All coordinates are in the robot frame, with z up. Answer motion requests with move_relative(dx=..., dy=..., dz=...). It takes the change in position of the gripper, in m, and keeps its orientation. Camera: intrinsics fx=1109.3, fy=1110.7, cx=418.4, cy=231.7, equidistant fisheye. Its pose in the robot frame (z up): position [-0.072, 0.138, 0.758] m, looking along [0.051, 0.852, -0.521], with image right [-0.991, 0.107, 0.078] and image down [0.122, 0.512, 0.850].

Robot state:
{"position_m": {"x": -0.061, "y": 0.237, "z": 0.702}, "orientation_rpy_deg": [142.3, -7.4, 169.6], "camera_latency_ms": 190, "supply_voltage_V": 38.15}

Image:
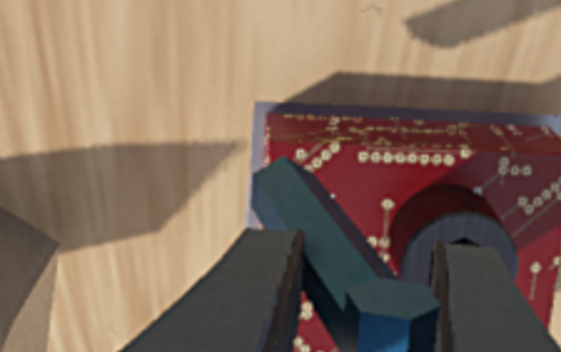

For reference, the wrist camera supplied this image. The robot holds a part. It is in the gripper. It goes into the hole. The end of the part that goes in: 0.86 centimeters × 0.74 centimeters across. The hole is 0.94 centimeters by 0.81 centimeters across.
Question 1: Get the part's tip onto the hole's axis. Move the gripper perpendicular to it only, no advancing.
move_relative(dx=-0.021, dy=0.016, dz=0.007)
